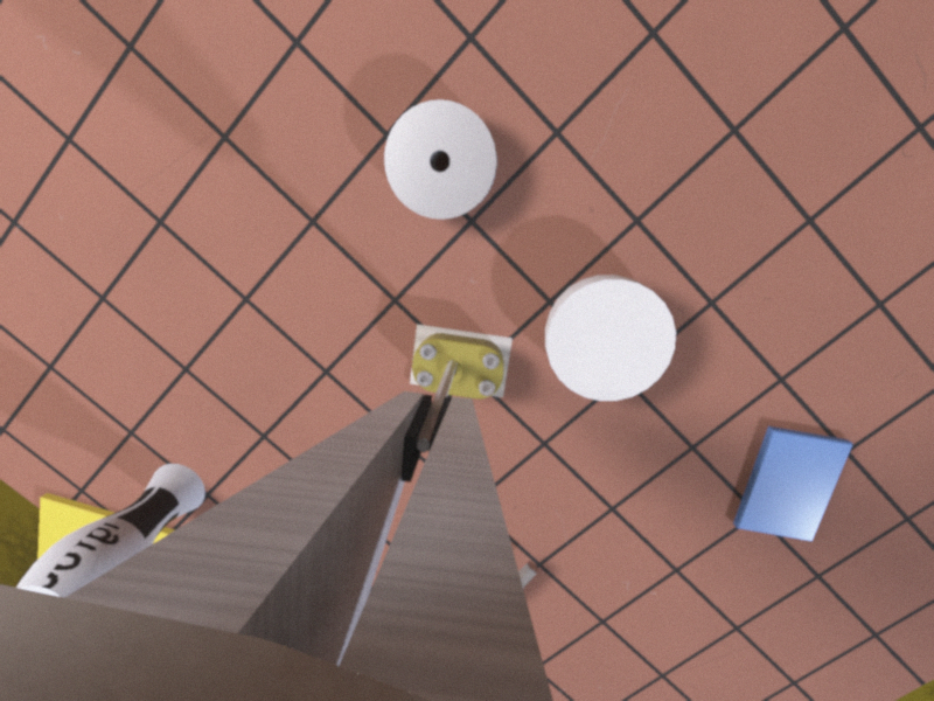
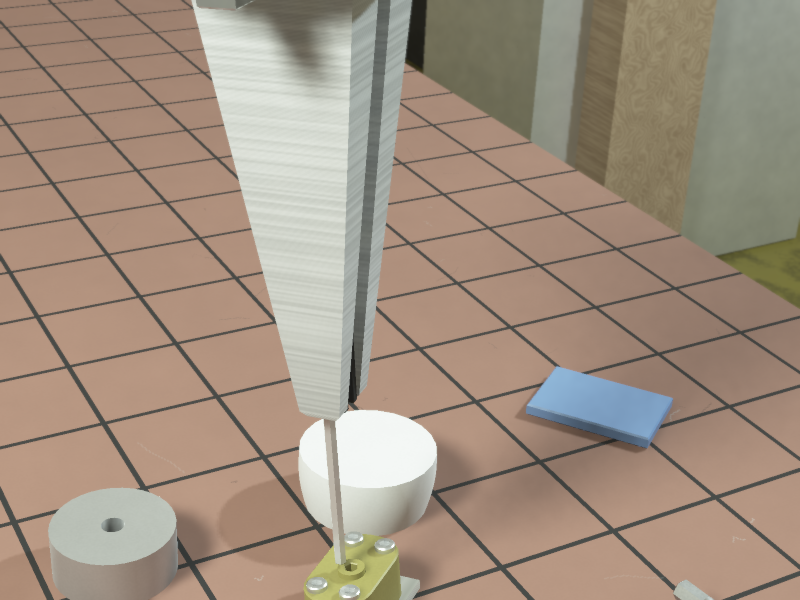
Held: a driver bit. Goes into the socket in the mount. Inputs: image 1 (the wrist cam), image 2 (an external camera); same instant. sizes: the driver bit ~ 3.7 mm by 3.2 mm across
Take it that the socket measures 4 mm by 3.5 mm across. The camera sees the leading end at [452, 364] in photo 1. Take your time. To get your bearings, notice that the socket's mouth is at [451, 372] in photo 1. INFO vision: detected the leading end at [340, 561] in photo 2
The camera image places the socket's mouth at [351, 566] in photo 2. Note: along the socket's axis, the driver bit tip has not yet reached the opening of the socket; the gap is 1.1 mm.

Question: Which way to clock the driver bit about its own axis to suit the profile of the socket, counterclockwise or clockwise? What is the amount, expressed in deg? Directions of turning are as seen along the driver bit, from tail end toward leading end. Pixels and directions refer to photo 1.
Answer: Unclear from this view: probably between 18 degrees clockwise and 11 degrees counterclockwise. A closer look or another angle would help.

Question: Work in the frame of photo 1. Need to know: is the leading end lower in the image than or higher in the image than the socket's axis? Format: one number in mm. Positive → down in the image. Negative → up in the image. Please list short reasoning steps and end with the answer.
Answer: Leading end at [452, 364], socket at [451, 372]
Gap along the axis ≈ 1.1 mm
Pushed straight in, it lands at [452, 363]
Its miss has a component of 8.5 px up in the image
Scale that way ≈ 2.59 px/mm
Offset = 8.5 / 2.59 = 3.3 mm
=> -3.3
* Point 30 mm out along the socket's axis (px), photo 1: [444, 393]
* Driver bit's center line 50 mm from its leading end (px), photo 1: [438, 403]
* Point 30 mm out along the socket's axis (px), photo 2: [343, 480]
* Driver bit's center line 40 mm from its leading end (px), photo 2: [331, 444]
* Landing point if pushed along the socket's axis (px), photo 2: [340, 564]
